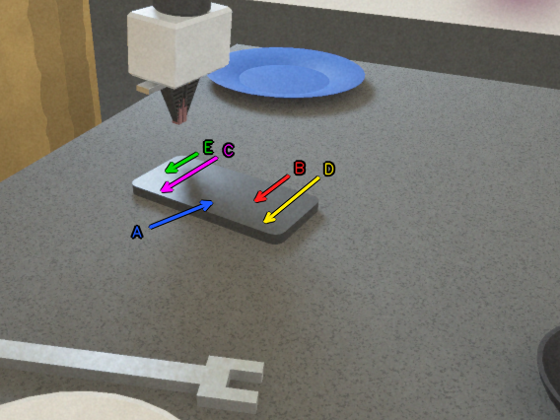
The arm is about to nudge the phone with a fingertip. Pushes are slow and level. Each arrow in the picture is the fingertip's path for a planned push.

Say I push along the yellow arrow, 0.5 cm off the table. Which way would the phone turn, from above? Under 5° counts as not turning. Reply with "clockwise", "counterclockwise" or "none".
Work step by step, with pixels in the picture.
The push goes from [318, 178] to [265, 221].
In the picture, it goes mostly left.
The center of mass is at [223, 195].
The push's line passes below the center of mass.
Pushing left, below the center of mass, turns it clockwise.
Answer: clockwise
